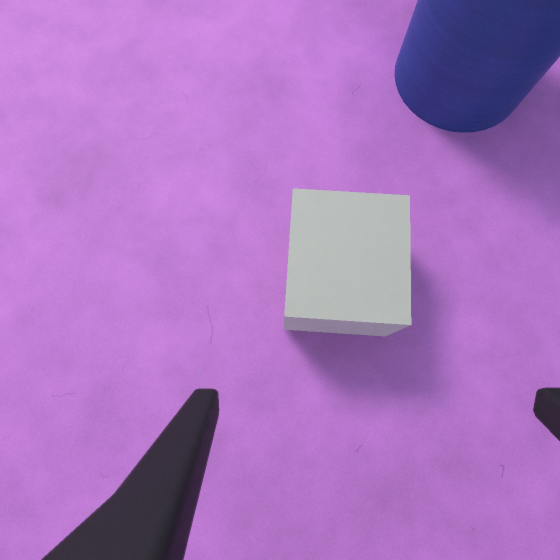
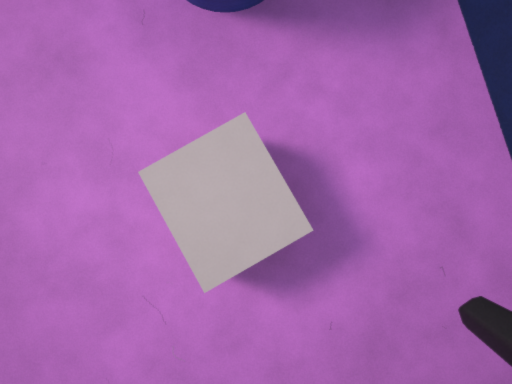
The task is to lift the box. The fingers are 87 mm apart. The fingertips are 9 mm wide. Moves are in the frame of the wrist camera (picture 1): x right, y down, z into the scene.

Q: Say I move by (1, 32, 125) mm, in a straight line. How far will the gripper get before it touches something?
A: About 111 mm

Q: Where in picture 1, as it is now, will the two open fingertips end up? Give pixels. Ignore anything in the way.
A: (252, 390) and (401, 390)

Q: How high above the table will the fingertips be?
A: -16 mm

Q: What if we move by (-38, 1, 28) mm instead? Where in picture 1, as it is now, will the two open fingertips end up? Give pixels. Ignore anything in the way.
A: (121, 381) and (373, 380)

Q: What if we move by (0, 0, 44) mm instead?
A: (236, 367) and (462, 366)

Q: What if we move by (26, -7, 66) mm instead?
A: (299, 341) and (498, 340)
